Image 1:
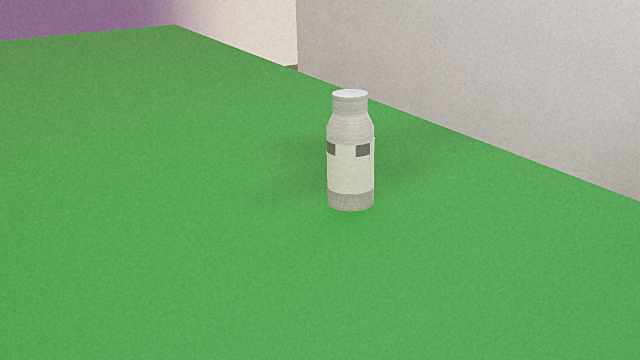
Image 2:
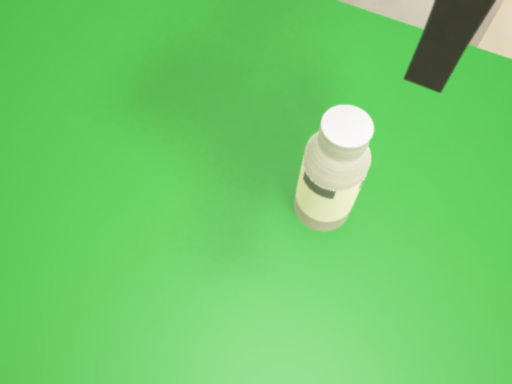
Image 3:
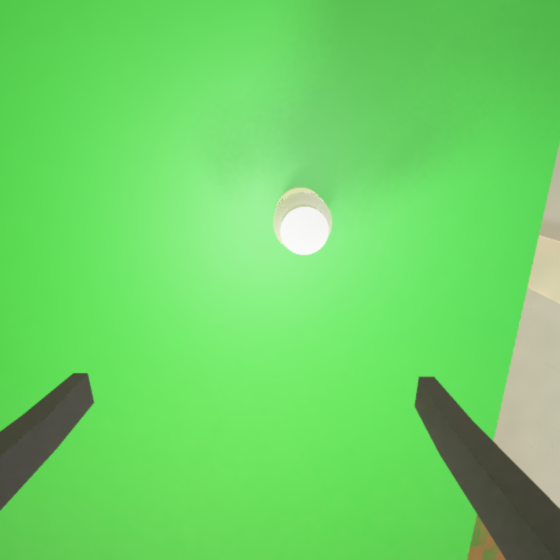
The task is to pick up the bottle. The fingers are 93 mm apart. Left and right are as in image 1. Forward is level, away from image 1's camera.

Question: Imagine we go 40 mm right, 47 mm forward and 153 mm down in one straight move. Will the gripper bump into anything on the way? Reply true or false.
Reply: true
